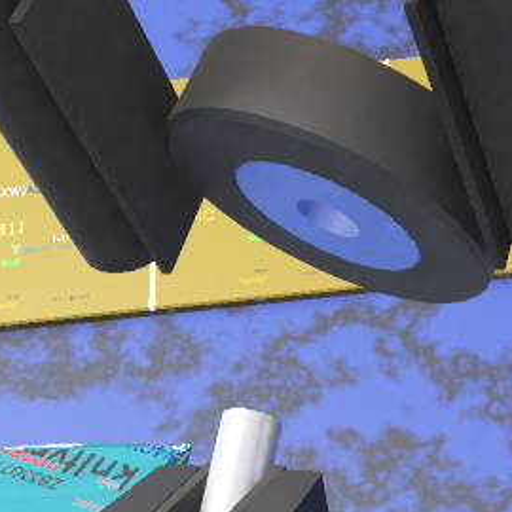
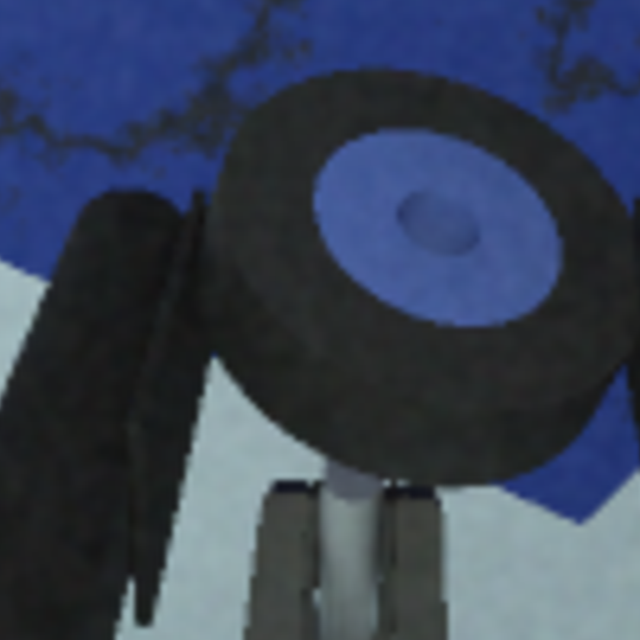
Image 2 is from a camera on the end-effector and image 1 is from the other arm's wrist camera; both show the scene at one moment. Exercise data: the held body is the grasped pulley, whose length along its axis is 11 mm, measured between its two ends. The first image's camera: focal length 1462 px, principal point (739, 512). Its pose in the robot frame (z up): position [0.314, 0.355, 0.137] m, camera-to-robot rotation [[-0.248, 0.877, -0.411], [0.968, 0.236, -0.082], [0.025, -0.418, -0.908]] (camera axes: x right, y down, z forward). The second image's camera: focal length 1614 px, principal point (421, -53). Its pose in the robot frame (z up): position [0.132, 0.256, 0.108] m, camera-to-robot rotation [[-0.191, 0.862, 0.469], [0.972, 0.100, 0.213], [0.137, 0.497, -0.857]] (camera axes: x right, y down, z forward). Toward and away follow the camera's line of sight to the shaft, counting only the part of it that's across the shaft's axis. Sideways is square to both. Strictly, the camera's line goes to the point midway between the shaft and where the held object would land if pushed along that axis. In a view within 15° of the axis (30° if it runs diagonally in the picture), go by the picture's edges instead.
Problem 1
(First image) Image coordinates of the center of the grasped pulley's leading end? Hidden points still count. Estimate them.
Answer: (328, 218)
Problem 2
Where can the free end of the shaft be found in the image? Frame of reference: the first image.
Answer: (253, 420)
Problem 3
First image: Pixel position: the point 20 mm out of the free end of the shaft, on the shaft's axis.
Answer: (289, 257)
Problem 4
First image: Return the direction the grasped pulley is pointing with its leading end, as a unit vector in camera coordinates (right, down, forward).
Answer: [-0.33, 0.90, -0.27]
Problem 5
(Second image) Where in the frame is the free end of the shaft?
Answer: (353, 474)
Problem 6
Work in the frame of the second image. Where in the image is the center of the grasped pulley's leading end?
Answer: (402, 305)
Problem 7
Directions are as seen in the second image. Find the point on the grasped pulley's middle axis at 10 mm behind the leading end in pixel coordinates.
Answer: (435, 230)
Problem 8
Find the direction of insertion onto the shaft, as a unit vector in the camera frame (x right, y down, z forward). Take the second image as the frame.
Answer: [-0.05, 0.81, 0.58]
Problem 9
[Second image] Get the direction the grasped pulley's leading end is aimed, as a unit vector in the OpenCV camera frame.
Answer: [-0.29, 0.77, 0.57]
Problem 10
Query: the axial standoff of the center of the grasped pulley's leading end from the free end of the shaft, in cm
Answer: 2.49 cm
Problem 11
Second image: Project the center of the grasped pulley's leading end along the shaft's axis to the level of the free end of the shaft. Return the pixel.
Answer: (391, 477)
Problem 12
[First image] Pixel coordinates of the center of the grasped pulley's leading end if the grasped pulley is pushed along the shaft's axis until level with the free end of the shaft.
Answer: (284, 420)
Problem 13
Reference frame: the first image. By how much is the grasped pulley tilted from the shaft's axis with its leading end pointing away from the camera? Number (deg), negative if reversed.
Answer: 7
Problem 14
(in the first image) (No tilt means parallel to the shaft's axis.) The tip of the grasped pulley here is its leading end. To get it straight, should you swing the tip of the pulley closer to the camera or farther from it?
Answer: closer
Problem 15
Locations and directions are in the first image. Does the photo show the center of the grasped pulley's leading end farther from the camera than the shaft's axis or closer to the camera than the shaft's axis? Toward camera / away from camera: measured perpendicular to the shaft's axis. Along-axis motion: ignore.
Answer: closer
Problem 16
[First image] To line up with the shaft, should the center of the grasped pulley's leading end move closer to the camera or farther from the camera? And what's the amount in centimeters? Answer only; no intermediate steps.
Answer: farther, 0.20 cm
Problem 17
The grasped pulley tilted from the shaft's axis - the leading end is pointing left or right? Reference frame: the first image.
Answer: left
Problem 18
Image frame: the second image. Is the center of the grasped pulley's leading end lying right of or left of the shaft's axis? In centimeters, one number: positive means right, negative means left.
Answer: 0.37
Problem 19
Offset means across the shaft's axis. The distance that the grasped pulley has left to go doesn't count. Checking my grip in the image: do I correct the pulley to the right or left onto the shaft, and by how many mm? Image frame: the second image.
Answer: Left, 3.7 mm
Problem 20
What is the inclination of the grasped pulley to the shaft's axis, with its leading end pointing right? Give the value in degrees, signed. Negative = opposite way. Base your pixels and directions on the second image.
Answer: -14
